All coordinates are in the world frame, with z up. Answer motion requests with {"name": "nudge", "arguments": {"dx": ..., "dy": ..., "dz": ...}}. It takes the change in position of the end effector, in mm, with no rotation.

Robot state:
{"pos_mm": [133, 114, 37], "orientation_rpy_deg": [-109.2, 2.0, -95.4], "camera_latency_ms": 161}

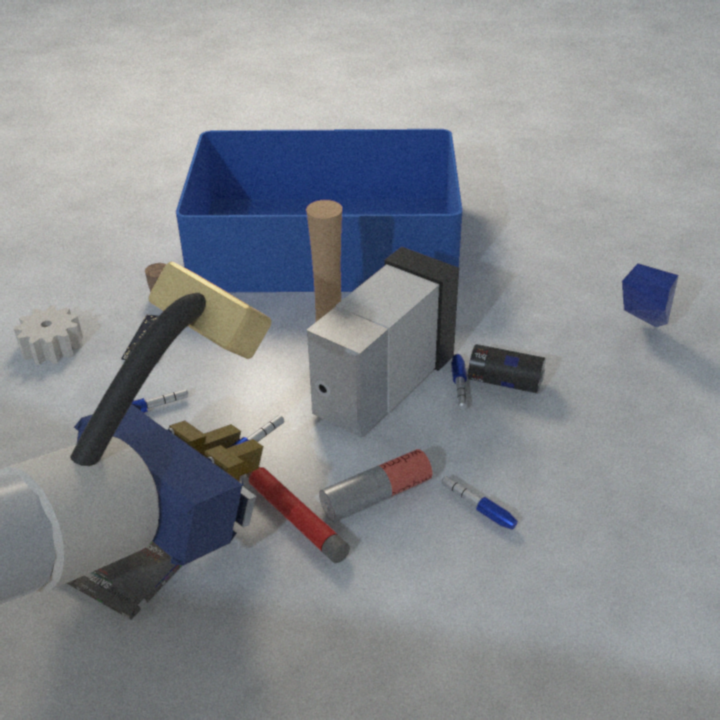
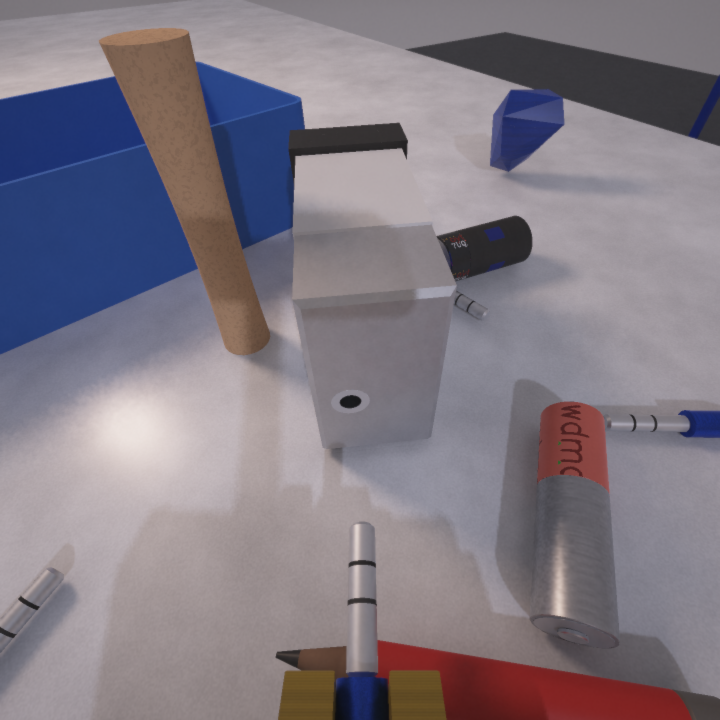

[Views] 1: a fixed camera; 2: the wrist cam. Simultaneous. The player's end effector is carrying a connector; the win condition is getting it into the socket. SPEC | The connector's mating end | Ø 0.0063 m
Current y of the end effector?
114
